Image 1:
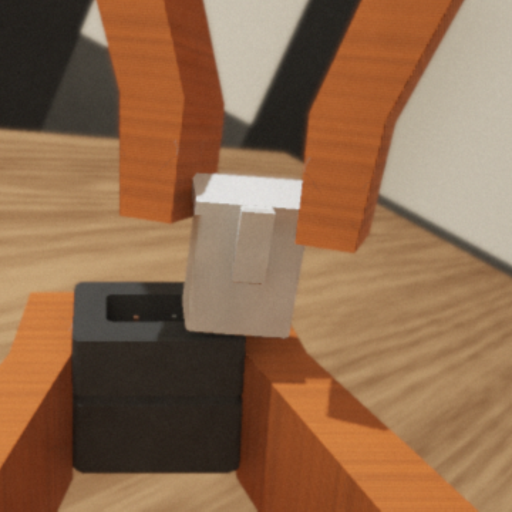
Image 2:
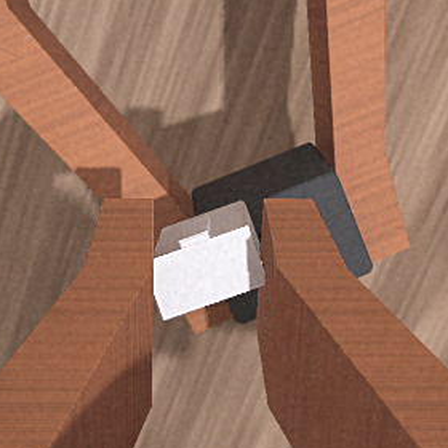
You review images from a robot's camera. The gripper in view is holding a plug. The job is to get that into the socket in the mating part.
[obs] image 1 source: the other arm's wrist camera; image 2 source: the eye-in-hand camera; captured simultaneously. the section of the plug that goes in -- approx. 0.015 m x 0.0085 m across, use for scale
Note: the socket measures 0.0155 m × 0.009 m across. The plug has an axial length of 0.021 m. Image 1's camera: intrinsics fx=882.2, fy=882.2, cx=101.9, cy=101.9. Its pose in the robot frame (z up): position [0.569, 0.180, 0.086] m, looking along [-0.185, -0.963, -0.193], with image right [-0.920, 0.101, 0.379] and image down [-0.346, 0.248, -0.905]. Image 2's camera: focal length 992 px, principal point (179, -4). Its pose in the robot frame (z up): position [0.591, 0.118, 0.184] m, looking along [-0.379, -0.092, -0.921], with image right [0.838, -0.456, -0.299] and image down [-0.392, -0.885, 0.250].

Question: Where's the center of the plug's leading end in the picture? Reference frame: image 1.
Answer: (234, 318)
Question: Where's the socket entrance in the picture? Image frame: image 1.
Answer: (155, 307)
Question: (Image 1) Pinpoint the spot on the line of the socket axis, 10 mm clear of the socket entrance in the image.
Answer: (156, 248)
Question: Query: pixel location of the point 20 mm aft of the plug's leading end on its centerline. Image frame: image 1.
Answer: (252, 197)
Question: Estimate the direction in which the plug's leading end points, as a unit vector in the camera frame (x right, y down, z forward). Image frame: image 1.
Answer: [-0.07, 0.93, 0.36]
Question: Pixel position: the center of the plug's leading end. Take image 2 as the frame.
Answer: (210, 237)
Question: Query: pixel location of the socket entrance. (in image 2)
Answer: (286, 249)
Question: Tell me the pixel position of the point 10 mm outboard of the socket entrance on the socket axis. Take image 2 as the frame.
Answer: (295, 270)
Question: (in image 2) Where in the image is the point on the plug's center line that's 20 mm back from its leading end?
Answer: (205, 271)
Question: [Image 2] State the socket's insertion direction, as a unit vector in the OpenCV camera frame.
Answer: [-0.04, -0.08, 1.00]
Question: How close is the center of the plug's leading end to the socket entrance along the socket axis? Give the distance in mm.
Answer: 2.2 mm
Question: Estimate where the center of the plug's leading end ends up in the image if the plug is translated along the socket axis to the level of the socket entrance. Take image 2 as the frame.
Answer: (209, 233)
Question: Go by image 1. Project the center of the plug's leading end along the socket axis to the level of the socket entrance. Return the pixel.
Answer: (233, 331)
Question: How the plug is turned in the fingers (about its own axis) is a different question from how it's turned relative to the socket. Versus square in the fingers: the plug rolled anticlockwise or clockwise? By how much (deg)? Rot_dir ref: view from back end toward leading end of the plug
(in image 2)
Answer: anticlockwise, 21°
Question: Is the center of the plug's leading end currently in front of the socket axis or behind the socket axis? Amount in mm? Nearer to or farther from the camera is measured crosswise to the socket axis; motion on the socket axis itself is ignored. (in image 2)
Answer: in front, 6.9 mm
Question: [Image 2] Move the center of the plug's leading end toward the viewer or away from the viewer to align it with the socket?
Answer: away
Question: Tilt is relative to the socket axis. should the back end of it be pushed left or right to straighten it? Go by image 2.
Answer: right
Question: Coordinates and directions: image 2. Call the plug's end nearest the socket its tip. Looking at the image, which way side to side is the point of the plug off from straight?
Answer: Right
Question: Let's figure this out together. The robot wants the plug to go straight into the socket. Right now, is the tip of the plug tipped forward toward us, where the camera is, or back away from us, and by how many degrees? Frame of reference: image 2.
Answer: Back away from us, 6 degrees.
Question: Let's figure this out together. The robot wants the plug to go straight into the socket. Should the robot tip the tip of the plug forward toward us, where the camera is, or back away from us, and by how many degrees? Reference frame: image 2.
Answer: Forward toward us, 6 degrees.
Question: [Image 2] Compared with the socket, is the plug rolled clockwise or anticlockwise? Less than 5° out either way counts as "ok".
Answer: ok
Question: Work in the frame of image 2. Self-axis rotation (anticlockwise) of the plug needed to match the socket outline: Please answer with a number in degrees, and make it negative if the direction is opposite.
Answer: +1
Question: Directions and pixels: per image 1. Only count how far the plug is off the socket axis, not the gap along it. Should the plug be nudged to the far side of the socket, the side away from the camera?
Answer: Yes
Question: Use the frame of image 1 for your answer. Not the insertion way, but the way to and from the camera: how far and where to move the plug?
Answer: 6.2 mm farther from the camera
